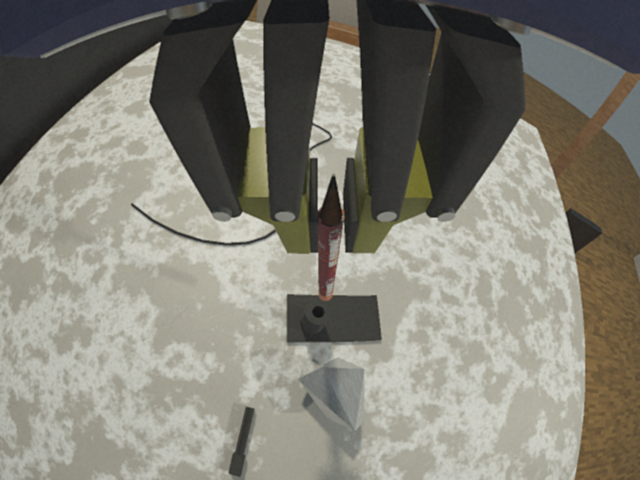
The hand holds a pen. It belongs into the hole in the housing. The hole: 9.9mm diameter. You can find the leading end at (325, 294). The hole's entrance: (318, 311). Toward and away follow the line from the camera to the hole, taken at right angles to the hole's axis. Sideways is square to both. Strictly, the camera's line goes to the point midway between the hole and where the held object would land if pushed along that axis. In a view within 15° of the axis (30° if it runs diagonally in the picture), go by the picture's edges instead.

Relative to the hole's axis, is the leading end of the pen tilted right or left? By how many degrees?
Right, 6°
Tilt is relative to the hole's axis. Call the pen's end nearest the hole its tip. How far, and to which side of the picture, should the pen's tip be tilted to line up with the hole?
6° to the left
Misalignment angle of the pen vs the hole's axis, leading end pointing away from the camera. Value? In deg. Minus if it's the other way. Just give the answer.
9
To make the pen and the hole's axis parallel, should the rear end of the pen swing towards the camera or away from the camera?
Away
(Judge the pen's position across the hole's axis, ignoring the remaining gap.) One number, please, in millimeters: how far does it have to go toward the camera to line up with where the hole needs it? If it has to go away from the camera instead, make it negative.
-2 mm
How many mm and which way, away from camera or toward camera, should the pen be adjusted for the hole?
2 mm away from the camera.
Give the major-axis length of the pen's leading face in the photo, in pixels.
11 px
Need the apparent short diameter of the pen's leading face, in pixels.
10 px
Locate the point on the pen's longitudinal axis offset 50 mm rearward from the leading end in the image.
(327, 267)
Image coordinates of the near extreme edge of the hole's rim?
(315, 317)
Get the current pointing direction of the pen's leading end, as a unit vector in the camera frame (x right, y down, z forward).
[0.00, 0.47, 0.88]
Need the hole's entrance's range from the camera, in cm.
23.3 cm
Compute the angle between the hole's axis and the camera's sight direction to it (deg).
19°
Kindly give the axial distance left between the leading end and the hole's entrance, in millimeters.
43 mm
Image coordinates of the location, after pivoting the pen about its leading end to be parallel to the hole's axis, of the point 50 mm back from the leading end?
(344, 260)
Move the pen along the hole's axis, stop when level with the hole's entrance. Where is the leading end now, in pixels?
(315, 312)
